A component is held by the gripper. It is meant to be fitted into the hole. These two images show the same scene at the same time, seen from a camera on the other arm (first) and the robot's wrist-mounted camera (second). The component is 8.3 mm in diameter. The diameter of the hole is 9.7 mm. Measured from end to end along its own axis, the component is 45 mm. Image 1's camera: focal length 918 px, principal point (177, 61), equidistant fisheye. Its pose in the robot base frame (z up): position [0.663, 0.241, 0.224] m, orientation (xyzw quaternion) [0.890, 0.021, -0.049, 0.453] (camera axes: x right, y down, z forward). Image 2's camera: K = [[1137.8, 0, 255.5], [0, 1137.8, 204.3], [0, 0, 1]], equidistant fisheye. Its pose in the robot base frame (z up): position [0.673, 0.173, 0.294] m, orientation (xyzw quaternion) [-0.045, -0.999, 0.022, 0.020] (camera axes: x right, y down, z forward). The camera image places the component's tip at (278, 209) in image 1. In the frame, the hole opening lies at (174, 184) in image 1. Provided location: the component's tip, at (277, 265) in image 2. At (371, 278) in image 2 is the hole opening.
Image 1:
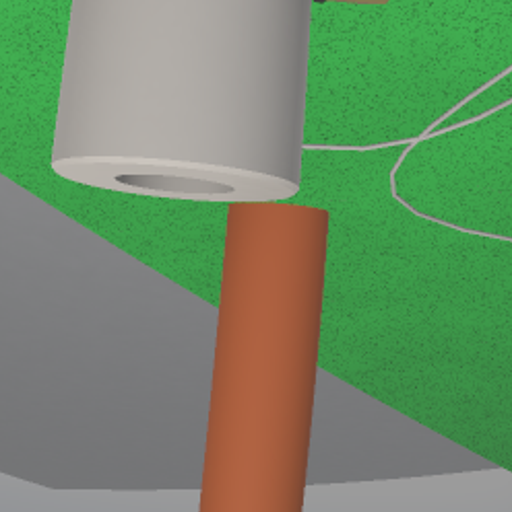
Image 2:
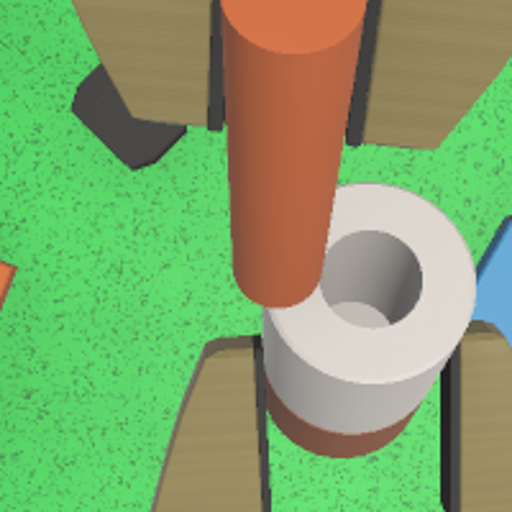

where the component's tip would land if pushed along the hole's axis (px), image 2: (277, 269)
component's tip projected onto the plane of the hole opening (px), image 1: (279, 196)
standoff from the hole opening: 1.1 mm
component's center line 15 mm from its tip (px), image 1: (262, 390)
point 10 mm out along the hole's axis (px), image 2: (382, 239)
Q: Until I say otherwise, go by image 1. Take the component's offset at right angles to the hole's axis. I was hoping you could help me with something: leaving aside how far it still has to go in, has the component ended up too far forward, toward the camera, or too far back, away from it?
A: back
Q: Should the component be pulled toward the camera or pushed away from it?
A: pulled
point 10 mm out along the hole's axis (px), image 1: (162, 307)
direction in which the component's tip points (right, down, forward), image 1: [0.10, -0.96, 0.26]
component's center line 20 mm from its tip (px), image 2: (283, 174)
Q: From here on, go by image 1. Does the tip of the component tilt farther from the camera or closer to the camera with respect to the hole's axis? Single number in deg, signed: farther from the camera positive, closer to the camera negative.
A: 0
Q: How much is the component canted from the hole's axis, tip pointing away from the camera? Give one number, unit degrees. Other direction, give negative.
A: 0
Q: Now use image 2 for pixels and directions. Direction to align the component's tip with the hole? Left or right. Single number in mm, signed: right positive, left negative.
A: +8.8
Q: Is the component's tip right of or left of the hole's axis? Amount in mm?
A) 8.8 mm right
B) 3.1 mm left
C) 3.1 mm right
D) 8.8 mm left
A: D
